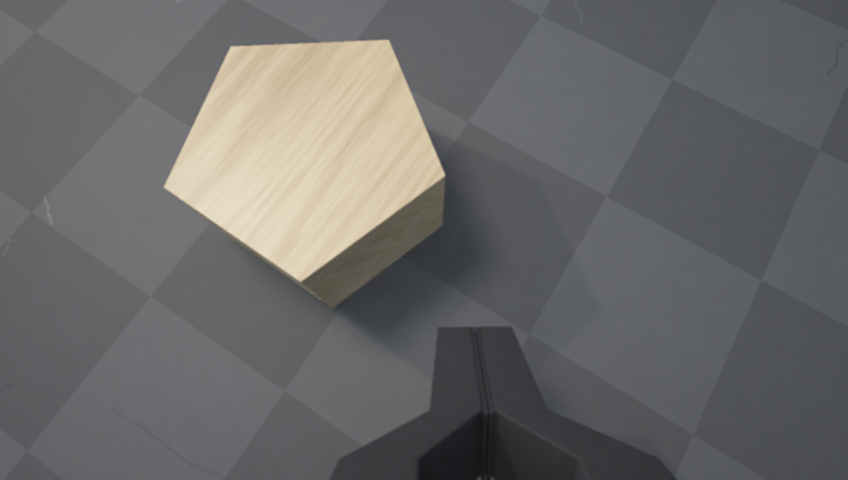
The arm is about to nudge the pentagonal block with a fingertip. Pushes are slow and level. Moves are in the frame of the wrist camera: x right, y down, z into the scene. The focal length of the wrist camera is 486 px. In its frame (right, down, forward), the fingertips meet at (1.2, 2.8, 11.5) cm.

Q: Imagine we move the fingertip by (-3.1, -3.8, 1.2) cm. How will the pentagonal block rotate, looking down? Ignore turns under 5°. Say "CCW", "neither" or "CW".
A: neither
